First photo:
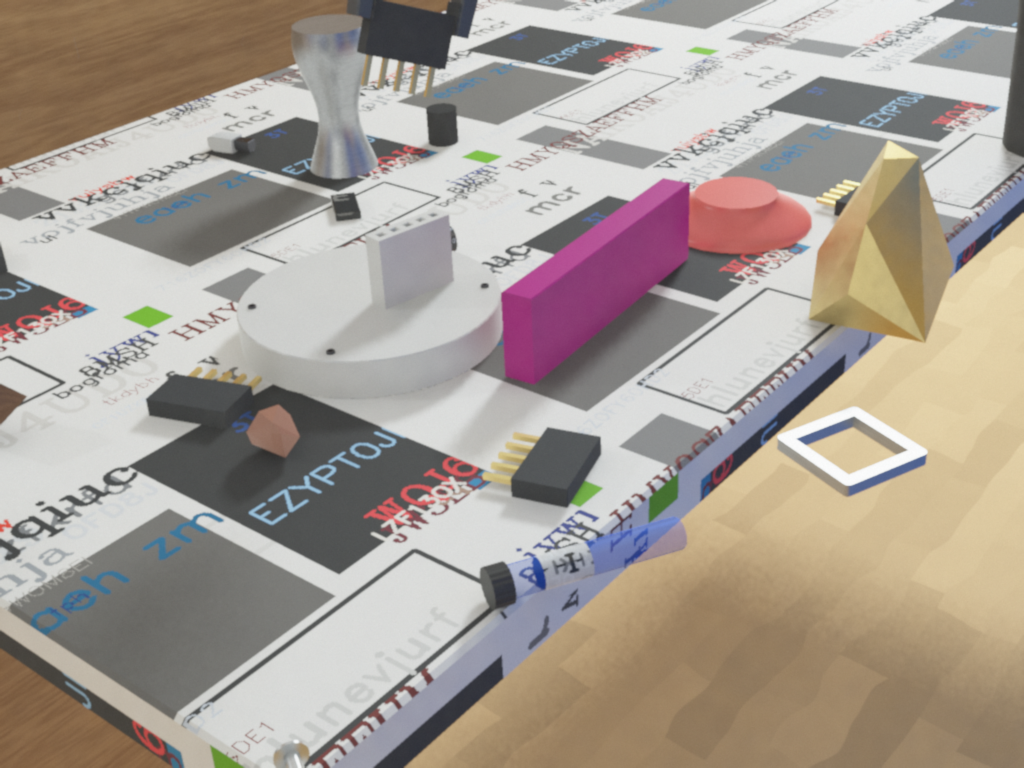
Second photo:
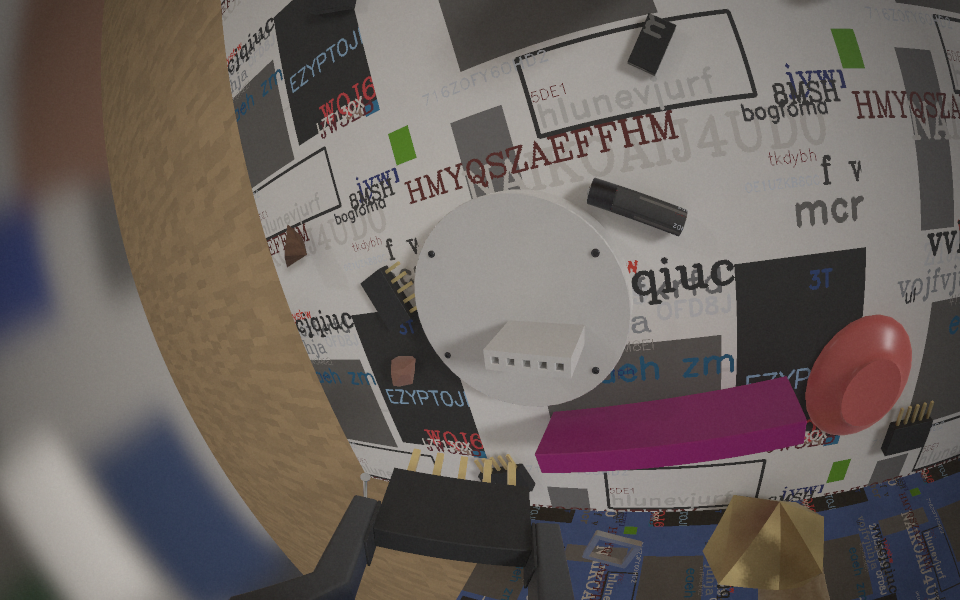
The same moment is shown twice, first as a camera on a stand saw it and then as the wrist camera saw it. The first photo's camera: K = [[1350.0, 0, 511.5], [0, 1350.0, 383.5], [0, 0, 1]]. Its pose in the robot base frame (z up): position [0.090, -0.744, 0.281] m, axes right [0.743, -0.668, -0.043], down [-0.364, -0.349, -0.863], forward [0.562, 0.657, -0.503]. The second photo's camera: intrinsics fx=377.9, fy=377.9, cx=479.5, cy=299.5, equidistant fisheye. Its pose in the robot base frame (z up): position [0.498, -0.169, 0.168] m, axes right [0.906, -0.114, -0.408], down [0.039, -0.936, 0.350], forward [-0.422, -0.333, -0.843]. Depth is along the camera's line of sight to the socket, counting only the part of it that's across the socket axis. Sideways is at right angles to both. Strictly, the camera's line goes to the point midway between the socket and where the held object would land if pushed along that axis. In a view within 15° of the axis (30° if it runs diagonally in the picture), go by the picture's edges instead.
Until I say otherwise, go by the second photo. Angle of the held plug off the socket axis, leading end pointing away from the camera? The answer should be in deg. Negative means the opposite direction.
13

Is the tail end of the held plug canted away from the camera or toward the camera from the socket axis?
toward

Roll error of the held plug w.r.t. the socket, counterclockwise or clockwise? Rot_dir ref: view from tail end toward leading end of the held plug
clockwise

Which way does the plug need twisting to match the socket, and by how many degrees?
Counterclockwise, 13°

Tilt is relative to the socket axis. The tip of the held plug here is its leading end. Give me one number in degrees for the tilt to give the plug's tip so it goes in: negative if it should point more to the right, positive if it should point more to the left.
-17°

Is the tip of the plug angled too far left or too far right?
Too far left
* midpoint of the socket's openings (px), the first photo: [407, 224]
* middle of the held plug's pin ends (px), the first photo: [396, 91]
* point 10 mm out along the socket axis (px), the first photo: [405, 205]
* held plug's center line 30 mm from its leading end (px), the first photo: [408, 24]
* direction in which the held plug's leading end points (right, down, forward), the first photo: [-0.21, 0.95, 0.25]
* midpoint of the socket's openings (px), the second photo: [526, 364]
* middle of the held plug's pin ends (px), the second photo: [464, 459]
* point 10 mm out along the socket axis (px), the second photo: [519, 375]
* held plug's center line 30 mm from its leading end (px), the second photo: [454, 528]
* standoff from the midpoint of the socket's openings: 65.8 mm
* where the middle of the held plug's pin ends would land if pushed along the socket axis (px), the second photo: [526, 364]
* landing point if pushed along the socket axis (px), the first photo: [407, 224]
